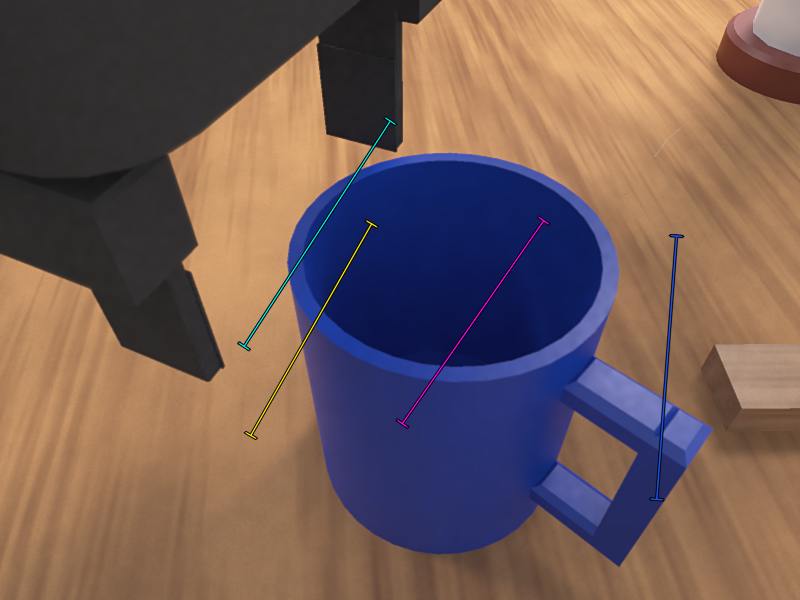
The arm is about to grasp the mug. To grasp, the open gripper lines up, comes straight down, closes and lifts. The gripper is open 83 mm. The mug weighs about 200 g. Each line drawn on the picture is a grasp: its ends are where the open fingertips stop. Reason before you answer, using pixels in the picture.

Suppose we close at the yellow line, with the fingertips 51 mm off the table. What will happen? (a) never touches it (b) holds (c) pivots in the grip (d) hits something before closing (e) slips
Open fingertips: [250, 435] and [371, 223]
Way in: clear.
The fingers overlap it by 36 mm from their tips.
They meet a corner or a slope.
That's too steep for friction to hold.
Answer: e
